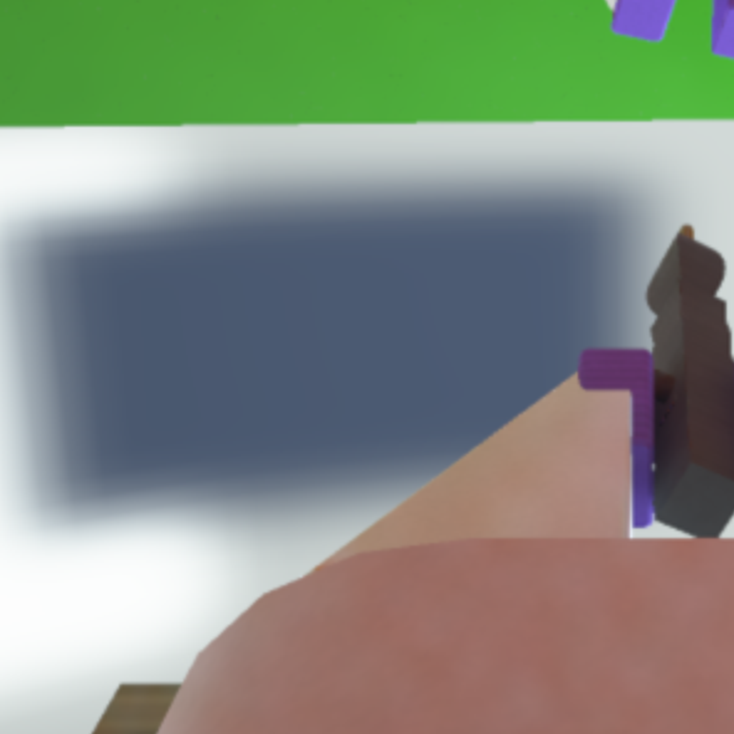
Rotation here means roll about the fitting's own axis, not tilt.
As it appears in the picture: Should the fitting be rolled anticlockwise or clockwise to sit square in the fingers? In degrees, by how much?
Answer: anticlockwise, 27°
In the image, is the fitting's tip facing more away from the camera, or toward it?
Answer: away
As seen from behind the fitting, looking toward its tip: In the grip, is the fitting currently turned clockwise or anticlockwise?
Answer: clockwise
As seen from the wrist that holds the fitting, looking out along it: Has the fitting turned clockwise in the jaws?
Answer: yes
